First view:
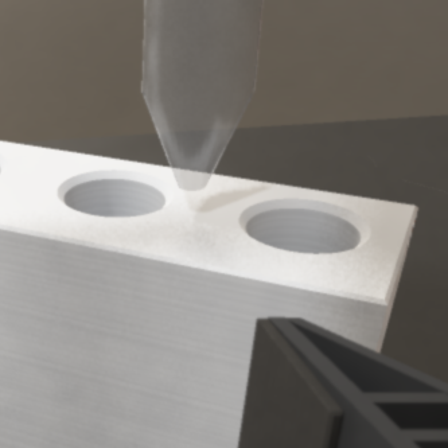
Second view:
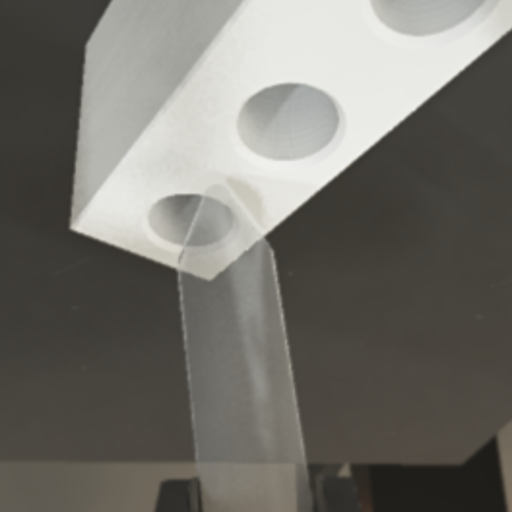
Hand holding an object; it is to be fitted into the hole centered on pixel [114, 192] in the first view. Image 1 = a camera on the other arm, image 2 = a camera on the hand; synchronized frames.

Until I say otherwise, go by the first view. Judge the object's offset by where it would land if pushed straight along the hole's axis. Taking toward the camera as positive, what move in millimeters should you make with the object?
-11.7 mm
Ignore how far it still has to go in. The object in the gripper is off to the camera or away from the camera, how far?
To the camera, 11.7 mm.
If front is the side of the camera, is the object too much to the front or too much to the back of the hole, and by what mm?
Too much to the front, 11.7 mm.
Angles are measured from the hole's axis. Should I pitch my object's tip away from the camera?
Yes.
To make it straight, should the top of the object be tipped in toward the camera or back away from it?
It should be tipped 5.5 degrees in toward the camera.
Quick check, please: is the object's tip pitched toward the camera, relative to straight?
Yes
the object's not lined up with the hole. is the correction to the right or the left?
to the left
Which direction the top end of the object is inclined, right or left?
It is inclined to the left.
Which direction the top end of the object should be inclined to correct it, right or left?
It should be inclined to the right.
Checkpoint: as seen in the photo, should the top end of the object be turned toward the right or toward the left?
right
